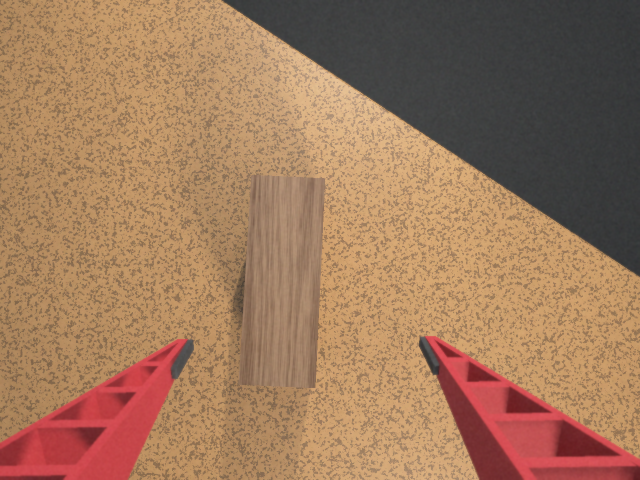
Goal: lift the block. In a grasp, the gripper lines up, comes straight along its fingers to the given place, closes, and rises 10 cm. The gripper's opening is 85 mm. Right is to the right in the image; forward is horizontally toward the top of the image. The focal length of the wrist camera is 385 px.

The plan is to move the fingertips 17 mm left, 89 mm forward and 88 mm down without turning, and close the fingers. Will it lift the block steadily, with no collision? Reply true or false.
false
